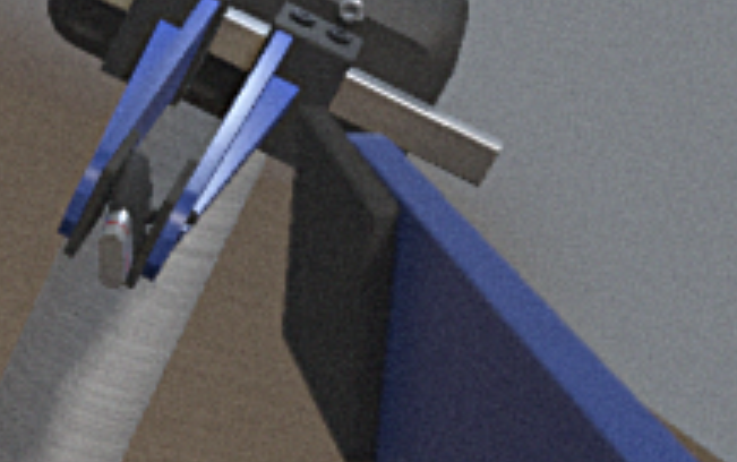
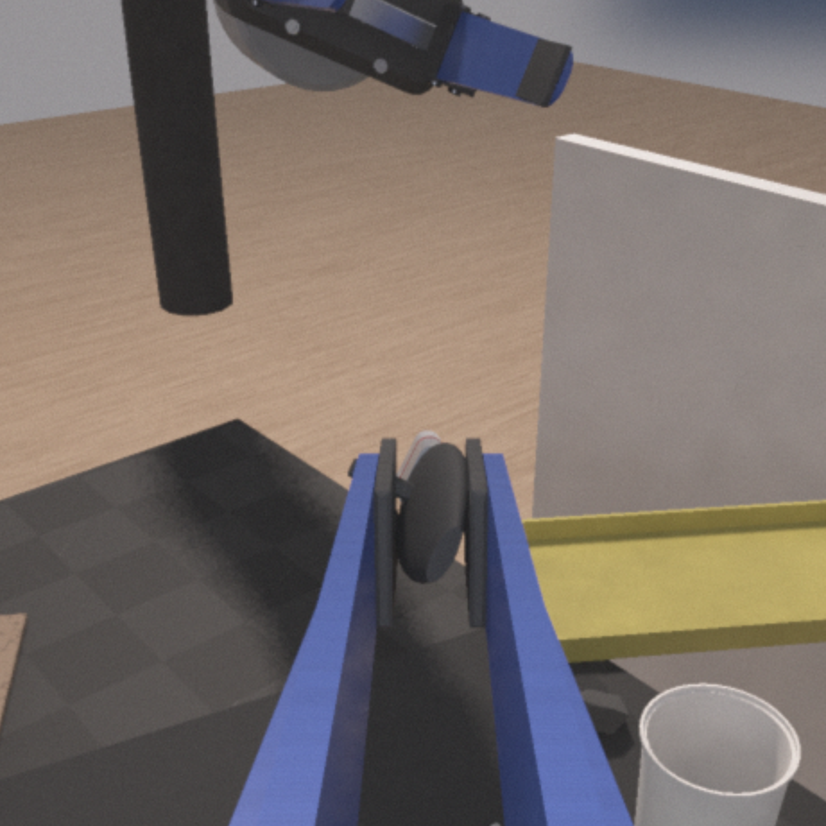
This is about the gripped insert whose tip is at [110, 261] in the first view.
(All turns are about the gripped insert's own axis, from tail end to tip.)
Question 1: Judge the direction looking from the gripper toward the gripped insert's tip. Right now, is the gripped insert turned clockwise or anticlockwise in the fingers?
Clockwise
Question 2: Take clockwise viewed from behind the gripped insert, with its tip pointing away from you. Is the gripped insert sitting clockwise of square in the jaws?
Yes
